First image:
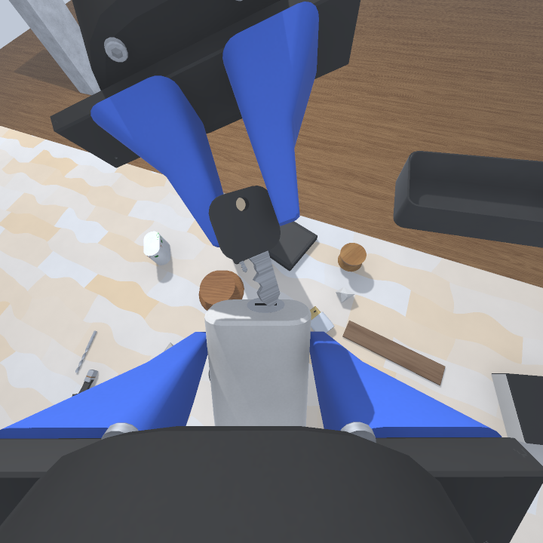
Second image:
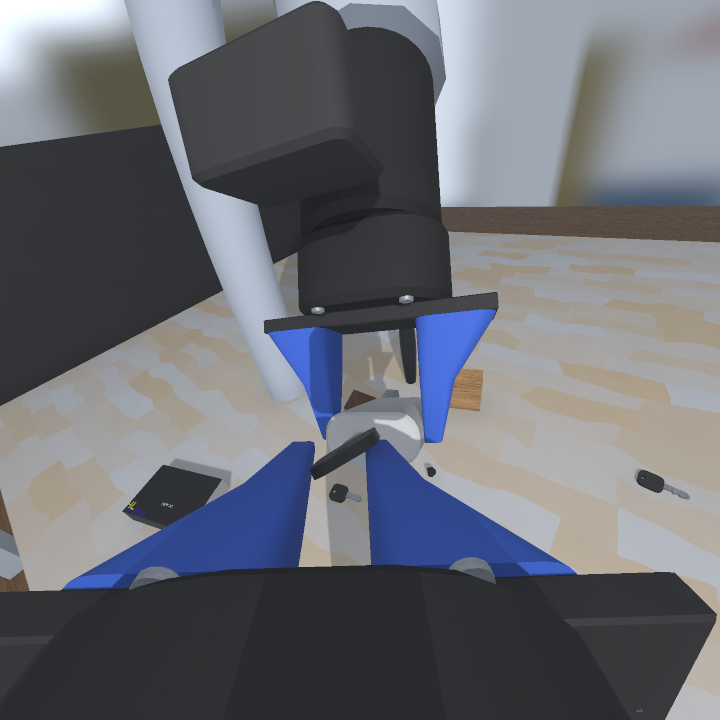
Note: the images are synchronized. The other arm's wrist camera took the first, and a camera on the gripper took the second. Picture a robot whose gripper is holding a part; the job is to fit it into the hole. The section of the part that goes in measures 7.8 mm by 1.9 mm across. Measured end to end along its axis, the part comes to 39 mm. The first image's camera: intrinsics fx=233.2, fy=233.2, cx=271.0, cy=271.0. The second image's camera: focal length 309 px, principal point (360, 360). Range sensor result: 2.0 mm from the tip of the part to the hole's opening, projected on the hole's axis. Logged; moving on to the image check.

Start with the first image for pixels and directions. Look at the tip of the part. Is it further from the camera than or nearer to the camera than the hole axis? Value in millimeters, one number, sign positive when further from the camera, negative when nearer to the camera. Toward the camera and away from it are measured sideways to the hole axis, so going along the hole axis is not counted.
-5

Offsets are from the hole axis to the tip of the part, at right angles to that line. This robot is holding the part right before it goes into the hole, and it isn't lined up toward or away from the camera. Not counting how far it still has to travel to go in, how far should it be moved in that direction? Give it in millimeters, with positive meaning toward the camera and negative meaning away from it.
-5 mm

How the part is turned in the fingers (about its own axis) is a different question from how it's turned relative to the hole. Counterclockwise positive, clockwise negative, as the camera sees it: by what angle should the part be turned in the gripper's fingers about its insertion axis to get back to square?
-29°

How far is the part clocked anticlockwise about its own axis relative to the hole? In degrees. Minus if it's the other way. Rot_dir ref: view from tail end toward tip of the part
28

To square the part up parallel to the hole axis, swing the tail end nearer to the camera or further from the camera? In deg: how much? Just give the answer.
further, 5°

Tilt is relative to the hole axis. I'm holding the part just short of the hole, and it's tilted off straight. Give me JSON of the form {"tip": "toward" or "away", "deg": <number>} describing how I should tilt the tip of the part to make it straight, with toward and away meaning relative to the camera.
{"tip": "toward", "deg": 5}

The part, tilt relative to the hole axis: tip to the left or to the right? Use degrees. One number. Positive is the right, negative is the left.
15
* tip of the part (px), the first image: (271, 304)
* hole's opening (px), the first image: (265, 304)
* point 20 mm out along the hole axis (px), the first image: (265, 250)
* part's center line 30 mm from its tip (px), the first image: (245, 219)
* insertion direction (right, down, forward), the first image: [0.00, 0.96, 0.28]
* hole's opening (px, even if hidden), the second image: (363, 449)
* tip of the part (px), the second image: (356, 437)
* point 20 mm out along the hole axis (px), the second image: (343, 466)
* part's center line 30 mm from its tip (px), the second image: (345, 452)
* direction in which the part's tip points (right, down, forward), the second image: [0.08, 0.11, 0.99]
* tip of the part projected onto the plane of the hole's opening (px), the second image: (357, 436)
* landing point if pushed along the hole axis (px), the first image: (271, 310)
